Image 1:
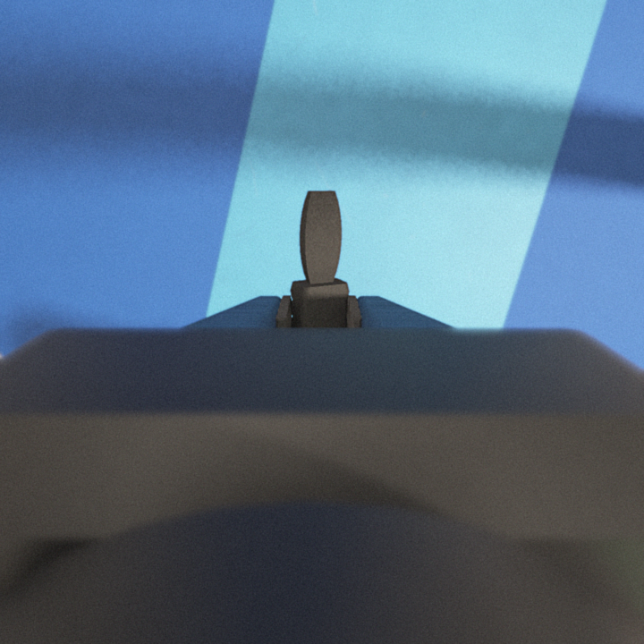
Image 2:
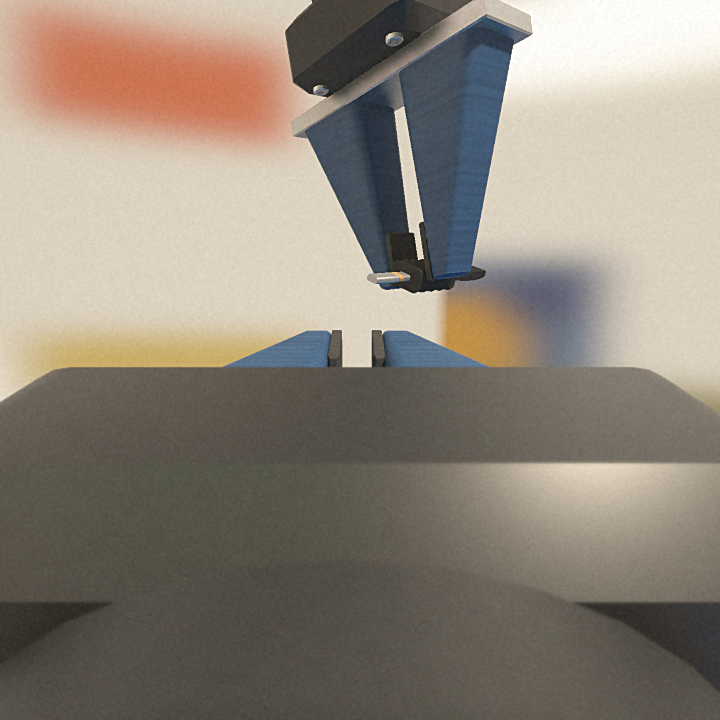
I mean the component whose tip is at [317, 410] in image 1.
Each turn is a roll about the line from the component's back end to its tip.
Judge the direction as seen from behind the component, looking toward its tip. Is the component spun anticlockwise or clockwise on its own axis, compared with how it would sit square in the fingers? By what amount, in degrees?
anticlockwise, 27°

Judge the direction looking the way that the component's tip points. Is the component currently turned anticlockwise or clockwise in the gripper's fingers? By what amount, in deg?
anticlockwise, 27°

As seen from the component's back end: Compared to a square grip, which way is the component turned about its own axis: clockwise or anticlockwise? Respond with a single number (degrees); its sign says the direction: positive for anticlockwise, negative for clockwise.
+27

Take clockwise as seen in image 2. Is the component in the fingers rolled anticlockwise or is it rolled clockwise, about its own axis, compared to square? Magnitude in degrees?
clockwise, 27°
